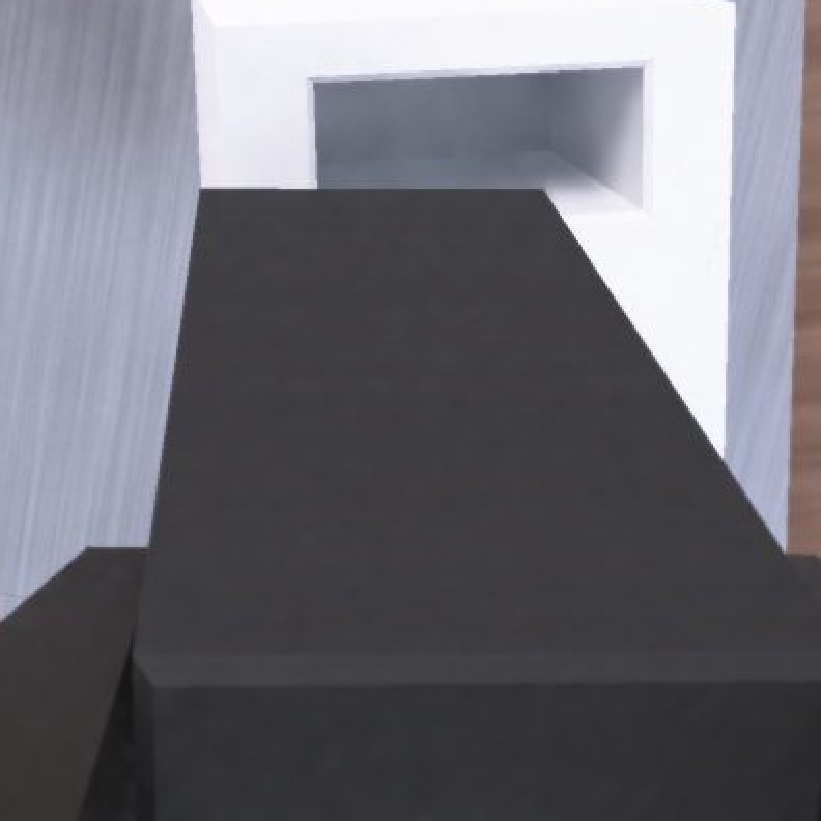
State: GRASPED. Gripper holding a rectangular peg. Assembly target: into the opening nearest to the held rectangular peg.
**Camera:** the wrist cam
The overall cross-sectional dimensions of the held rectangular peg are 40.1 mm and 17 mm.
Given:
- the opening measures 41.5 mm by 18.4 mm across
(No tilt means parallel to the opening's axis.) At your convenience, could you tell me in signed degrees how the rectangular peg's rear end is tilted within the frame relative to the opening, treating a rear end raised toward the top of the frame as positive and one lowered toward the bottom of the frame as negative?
-3.6°

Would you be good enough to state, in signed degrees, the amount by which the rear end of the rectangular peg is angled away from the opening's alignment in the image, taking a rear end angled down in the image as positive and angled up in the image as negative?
+3.6°

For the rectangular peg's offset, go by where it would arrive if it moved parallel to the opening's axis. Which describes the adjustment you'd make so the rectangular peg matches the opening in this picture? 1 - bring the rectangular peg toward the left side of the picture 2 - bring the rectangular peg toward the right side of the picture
2

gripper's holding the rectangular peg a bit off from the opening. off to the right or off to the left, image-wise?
to the left

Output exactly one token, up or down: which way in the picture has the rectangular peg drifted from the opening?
down

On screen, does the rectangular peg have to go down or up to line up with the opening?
Up

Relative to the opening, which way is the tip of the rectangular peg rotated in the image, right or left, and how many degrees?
Right, 4.8 degrees

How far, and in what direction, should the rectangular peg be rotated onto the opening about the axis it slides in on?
2.4 degrees counterclockwise

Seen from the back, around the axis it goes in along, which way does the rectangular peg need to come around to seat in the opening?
Counterclockwise

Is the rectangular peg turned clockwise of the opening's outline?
Yes.
